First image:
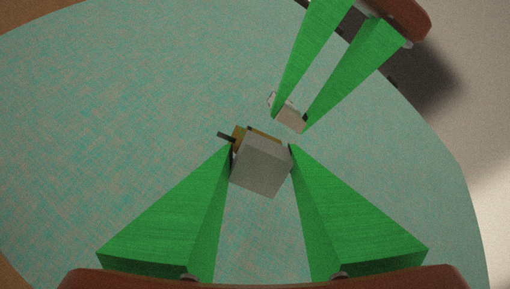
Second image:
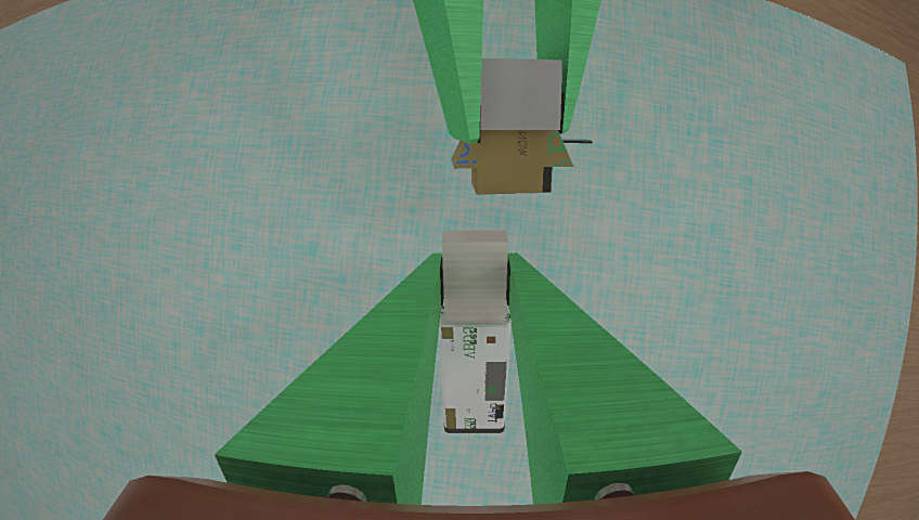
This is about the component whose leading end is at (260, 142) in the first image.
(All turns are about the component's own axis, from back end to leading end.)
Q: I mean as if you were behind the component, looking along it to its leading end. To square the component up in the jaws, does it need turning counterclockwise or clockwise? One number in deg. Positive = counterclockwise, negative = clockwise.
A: +26
